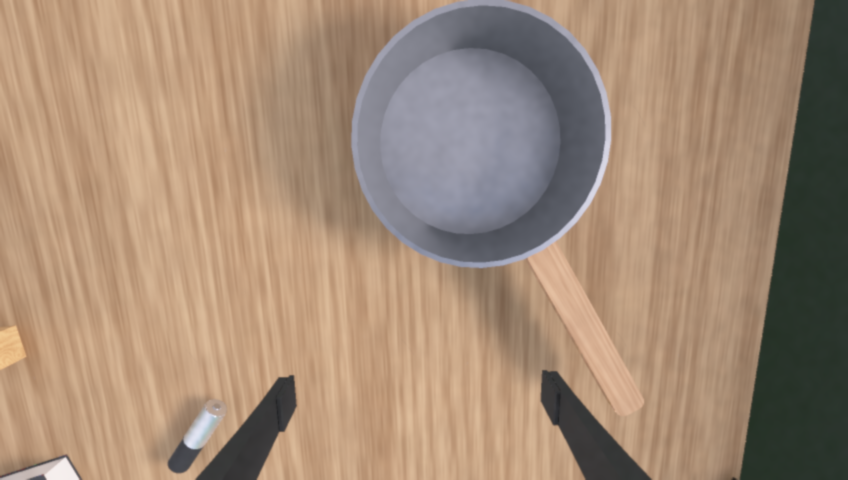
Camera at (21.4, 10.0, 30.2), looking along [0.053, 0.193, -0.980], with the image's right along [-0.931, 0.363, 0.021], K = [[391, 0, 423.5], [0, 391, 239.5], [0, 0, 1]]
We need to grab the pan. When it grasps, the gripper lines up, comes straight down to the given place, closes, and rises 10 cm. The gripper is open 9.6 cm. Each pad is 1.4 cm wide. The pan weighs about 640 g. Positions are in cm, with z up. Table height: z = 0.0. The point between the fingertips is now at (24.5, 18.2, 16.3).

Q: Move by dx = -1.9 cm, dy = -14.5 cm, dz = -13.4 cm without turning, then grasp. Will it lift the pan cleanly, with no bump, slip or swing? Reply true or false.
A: false
